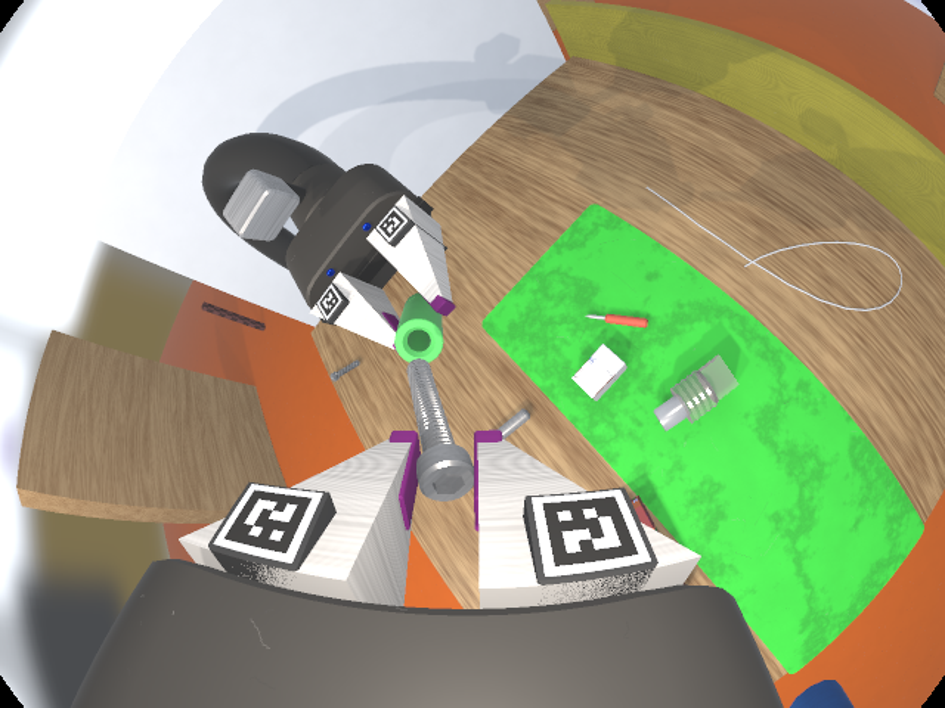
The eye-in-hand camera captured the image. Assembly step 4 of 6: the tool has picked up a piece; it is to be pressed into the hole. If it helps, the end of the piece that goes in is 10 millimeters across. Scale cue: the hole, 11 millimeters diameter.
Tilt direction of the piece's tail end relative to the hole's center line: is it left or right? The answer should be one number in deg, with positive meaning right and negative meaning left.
9
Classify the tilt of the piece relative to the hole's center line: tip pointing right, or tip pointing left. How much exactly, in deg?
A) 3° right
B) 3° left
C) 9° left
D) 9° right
C
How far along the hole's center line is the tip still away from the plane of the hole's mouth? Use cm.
1.85 cm
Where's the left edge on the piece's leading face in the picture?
(407, 368)
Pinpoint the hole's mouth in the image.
(418, 342)
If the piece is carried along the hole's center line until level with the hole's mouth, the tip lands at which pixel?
(420, 351)
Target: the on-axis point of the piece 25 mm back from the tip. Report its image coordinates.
(426, 401)
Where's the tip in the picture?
(418, 368)
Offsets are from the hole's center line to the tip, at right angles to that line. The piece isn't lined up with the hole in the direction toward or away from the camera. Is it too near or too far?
Too far
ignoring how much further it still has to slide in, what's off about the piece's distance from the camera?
it's too far
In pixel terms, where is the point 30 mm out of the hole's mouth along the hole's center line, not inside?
(415, 371)
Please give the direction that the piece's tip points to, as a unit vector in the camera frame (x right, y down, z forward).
[-0.25, -0.42, 0.87]
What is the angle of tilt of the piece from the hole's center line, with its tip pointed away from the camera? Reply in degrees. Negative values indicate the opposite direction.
-1
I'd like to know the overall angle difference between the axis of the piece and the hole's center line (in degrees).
9
